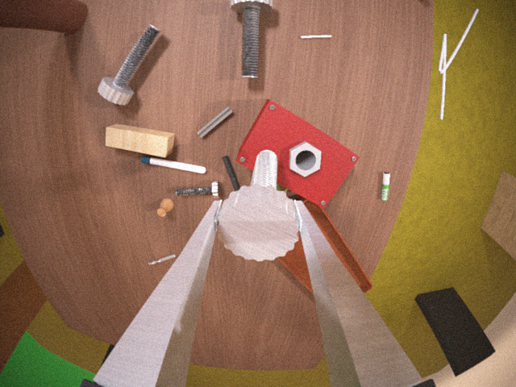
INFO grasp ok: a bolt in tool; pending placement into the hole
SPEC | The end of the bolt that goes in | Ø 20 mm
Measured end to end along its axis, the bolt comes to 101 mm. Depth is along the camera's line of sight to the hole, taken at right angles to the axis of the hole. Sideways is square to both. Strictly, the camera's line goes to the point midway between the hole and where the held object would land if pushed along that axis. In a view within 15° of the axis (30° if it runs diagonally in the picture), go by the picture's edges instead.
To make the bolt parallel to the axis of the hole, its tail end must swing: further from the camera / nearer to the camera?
Nearer
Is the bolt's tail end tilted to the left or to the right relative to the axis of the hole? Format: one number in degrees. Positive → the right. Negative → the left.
-8
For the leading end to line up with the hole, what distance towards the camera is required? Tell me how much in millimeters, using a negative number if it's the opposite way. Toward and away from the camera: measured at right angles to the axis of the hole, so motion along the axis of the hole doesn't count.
-20
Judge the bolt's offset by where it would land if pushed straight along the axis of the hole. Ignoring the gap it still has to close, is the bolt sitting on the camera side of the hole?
Yes
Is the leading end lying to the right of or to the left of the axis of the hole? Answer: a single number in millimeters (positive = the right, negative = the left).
-35
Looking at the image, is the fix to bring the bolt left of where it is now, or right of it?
The fix is to bring it right.
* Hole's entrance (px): x=305, y=160
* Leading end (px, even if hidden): x=267, y=159
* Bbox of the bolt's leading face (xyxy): [257, 150, 276, 167]
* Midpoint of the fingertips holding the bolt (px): x=257, y=204
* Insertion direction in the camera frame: [0.00, -0.42, 0.91]
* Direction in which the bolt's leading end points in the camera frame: [0.09, -0.54, 0.83]
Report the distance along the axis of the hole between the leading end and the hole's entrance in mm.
Can't tell exactly at this size: roughly 0 to 22 mm. A closer look would help.
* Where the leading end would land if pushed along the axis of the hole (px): x=266, y=155
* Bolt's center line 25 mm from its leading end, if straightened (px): x=268, y=167
